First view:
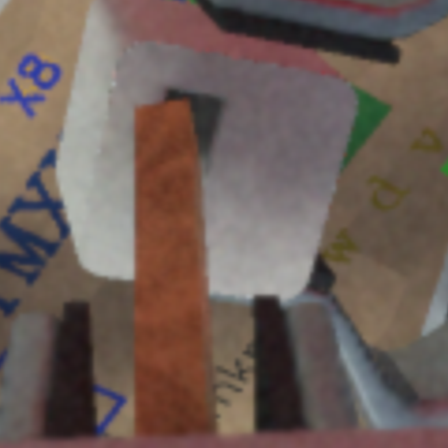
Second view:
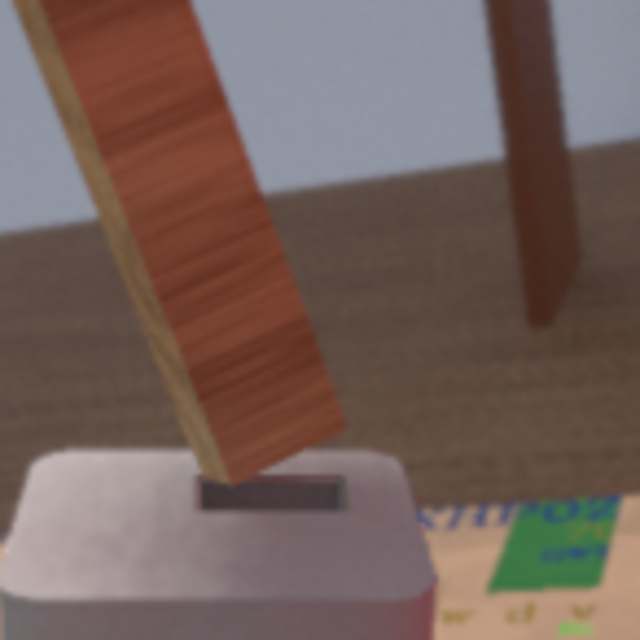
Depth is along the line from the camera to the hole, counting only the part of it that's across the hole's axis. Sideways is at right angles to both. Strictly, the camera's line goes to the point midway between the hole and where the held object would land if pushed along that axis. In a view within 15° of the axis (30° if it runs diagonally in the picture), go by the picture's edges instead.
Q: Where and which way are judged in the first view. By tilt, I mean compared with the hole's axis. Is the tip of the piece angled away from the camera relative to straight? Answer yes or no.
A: no
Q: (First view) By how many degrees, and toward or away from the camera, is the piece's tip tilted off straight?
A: 14 degrees, toward the camera.
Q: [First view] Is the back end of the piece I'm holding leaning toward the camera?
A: No.
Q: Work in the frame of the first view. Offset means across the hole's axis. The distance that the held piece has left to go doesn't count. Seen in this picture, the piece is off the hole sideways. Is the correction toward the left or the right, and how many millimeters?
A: Toward the right, 1 mm
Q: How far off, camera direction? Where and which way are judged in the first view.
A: 2 mm too close to the camera.
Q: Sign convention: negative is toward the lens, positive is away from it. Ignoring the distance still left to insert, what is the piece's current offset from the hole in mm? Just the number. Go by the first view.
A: -2
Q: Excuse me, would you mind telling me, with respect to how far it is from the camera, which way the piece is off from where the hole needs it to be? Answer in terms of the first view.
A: Too near the camera
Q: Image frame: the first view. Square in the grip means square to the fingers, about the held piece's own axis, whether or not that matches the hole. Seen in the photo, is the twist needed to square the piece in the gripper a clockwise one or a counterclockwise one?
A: It's a clockwise twist.
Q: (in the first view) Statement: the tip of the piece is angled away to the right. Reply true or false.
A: true
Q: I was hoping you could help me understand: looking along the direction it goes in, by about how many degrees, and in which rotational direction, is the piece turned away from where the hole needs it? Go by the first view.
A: 24° counterclockwise
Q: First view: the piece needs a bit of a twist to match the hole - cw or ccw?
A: cw
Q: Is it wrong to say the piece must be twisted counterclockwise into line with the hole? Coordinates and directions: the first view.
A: Yes
